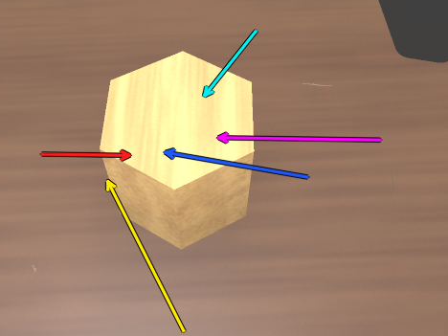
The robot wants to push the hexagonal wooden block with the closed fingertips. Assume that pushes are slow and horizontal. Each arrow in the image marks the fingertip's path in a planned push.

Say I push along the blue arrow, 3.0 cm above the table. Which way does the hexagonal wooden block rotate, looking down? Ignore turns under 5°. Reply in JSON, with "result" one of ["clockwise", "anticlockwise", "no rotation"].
{"result": "clockwise"}
